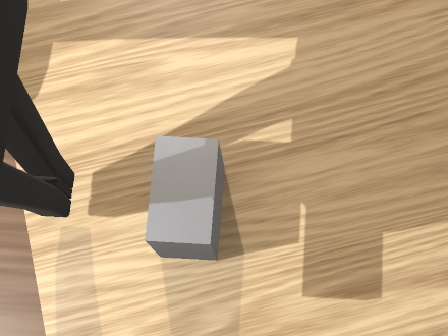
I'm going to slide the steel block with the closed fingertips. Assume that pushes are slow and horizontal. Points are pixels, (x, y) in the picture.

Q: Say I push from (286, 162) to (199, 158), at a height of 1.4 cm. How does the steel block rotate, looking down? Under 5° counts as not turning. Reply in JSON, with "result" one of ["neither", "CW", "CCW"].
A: {"result": "CCW"}
